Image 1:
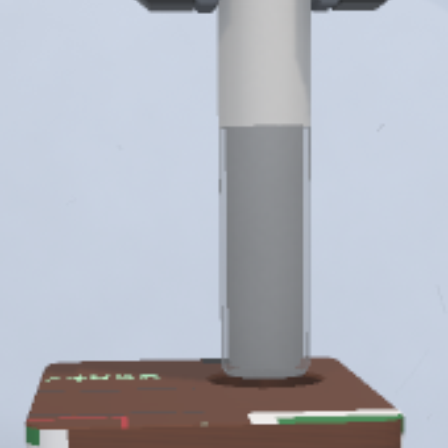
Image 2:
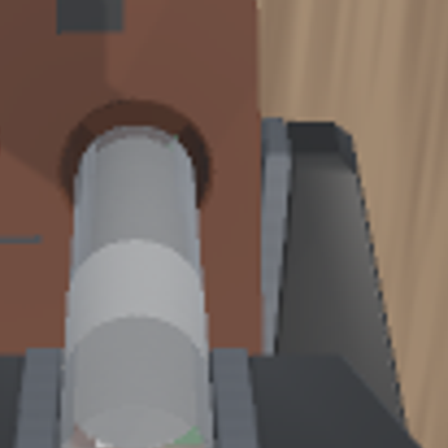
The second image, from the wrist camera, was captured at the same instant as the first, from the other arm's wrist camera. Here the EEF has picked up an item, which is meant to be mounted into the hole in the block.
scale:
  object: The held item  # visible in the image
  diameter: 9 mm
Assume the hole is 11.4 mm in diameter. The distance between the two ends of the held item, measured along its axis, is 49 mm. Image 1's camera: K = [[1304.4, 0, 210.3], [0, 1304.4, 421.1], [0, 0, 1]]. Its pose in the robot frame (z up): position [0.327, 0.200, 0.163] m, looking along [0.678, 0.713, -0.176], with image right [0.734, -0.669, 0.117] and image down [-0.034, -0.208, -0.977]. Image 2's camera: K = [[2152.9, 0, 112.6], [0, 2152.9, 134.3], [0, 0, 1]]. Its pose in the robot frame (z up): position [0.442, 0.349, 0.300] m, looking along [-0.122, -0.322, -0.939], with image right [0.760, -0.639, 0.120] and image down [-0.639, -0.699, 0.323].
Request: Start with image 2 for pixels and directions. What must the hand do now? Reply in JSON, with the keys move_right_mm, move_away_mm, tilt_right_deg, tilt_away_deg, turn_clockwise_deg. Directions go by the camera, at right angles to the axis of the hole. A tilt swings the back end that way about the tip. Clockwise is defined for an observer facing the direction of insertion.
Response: {"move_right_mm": 0.0, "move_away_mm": 0.0, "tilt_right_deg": 0, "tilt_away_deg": 0, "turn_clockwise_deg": 0}
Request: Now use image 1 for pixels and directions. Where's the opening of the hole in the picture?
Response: (265, 378)
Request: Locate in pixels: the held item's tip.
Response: (265, 372)
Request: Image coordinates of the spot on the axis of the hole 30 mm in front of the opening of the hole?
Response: (264, 74)
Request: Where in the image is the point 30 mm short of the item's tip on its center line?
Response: (264, 67)
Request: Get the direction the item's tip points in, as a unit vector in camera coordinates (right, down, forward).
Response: [0.01, 0.98, 0.19]
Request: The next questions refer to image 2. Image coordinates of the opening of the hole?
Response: (135, 173)
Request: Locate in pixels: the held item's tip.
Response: (135, 176)
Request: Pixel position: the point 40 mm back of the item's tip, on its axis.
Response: (136, 409)
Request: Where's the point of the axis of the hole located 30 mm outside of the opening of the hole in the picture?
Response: (136, 335)
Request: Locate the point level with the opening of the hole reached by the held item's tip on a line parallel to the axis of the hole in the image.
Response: (135, 173)
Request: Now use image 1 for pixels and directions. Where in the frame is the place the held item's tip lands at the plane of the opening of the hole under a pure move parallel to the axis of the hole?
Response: (265, 378)
